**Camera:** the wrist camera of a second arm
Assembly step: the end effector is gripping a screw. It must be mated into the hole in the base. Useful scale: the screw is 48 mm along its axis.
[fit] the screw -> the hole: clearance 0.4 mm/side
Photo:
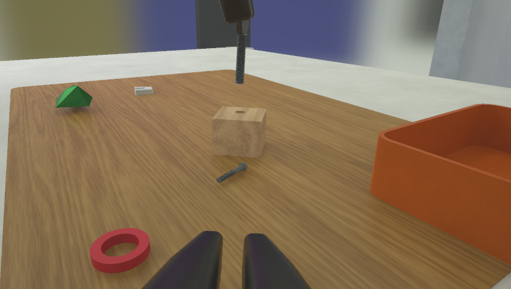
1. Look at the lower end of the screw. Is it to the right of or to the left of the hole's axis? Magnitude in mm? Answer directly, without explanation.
Left, 0.6 mm
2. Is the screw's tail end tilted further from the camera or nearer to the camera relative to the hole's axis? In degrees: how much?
0°
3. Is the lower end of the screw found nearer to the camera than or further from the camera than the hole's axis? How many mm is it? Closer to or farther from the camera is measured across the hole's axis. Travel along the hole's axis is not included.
Hard to tell from this view: probably between 6.0 mm nearer and 5.0 mm further. A closer look or another angle would help.
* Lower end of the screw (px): (239, 83)
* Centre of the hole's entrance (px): (240, 112)
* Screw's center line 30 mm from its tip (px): (242, 34)
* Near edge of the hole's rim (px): (240, 113)
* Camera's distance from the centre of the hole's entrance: 22.5 cm
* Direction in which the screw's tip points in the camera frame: [-0.07, 0.93, 0.36]
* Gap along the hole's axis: 18.3 mm
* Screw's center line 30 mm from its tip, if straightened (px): (239, 34)
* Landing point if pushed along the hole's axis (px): (239, 110)
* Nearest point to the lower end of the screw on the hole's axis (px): (240, 84)
